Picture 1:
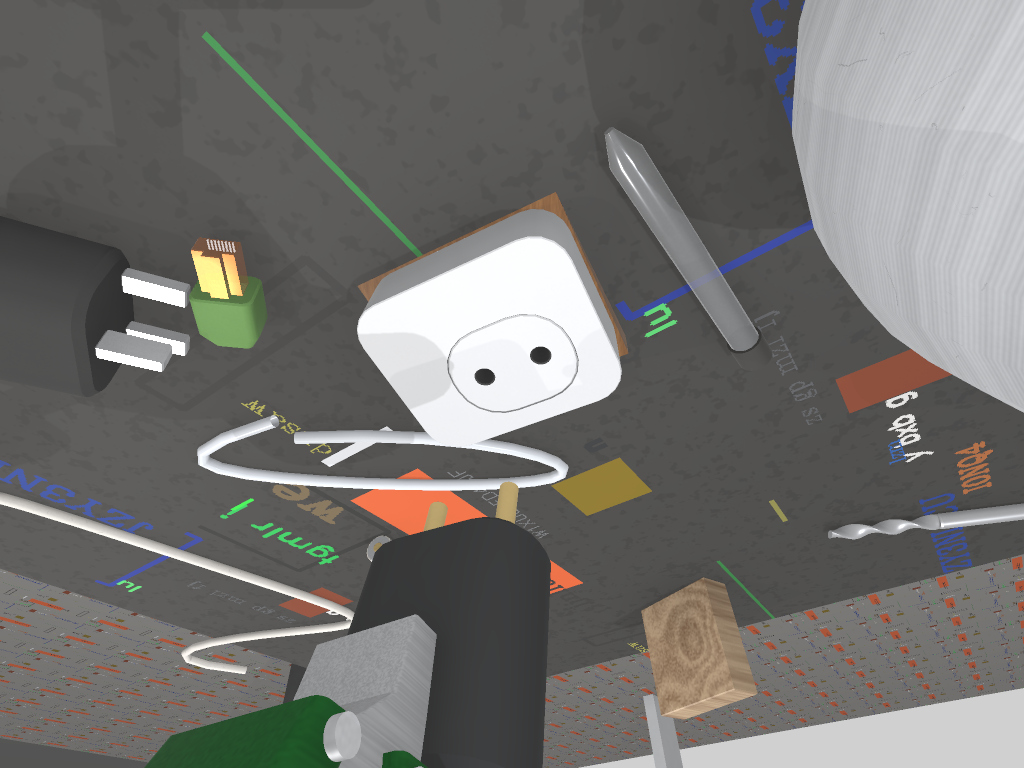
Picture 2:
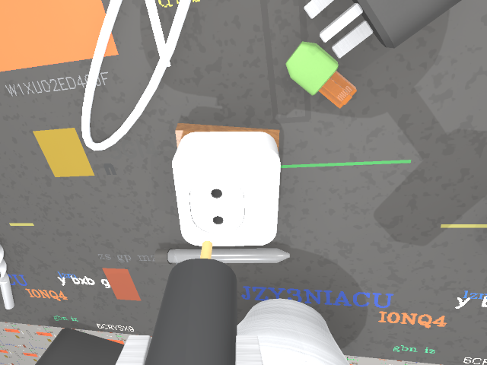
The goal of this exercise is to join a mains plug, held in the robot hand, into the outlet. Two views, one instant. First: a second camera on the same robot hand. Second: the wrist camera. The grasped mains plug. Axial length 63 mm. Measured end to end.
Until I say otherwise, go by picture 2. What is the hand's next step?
Tilt the mains plug's tail end 2.0° further from the camera, pivoting on its tip. Move the mains plug 1.0 mm to the right and 7.0 mm further from the camera. Then push it straight in.

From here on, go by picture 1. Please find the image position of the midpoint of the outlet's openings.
(512, 366)

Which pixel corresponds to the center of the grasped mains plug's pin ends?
(473, 496)

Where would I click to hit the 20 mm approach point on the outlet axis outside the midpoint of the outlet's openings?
(508, 407)

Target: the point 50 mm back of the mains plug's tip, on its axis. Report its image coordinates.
(430, 721)

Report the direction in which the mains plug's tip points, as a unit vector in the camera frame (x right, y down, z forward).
[0.09, -0.59, 0.80]

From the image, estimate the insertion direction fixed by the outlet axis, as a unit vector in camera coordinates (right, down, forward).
[0.06, -0.59, 0.81]

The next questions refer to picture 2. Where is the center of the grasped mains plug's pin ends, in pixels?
(208, 261)

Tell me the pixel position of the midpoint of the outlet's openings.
(217, 207)

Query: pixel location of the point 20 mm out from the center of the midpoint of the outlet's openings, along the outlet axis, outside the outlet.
(214, 229)

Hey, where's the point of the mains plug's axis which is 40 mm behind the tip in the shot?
(197, 345)

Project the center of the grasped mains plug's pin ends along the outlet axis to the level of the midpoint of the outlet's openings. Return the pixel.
(216, 197)

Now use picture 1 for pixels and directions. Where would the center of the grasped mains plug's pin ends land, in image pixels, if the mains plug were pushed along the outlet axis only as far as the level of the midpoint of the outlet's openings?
(491, 374)
